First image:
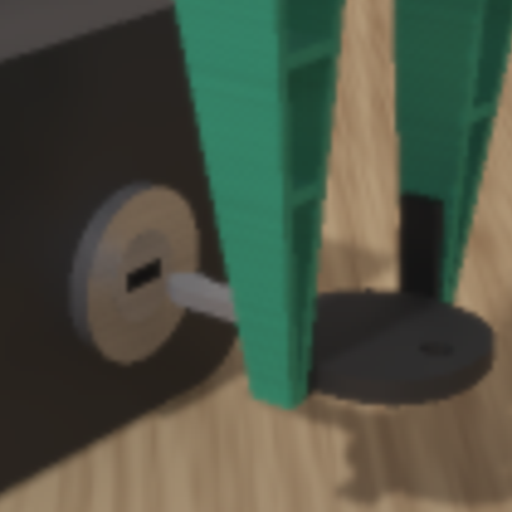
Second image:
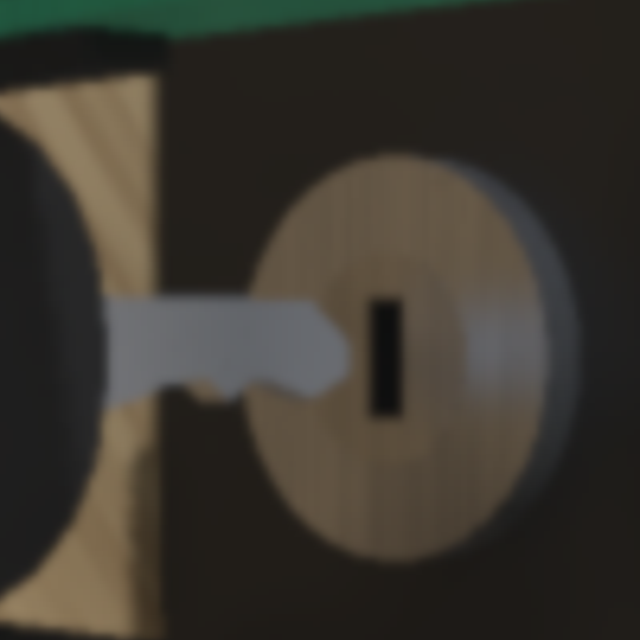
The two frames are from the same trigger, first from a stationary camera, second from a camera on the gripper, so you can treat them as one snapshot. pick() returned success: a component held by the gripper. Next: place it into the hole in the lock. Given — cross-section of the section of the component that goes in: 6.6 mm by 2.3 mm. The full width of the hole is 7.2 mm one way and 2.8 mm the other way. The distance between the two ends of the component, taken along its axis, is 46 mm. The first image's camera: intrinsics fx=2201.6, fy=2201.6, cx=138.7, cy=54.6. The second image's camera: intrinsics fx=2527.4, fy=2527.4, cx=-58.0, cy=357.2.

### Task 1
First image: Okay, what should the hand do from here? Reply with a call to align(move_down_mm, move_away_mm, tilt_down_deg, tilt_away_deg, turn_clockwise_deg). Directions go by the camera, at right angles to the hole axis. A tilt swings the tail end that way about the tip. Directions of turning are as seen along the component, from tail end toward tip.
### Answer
align(0.1, 0.1, 0, 0, 0)
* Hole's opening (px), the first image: (144, 275)
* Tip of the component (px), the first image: (171, 282)
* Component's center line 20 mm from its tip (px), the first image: (296, 319)
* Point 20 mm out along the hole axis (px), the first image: (267, 311)
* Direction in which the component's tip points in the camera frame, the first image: [-0.78, -0.18, 0.60]
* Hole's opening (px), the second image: (385, 358)
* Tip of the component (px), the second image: (332, 358)
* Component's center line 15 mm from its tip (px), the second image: (141, 358)
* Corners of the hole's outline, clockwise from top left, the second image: (367, 298), (403, 297), (403, 419), (367, 418)
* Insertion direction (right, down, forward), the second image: [0.79, 0.00, 0.62]
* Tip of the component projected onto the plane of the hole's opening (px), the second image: (386, 358)
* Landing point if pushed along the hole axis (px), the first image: (144, 274)
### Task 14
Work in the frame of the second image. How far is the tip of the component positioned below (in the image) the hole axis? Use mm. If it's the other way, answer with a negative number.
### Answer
0.0
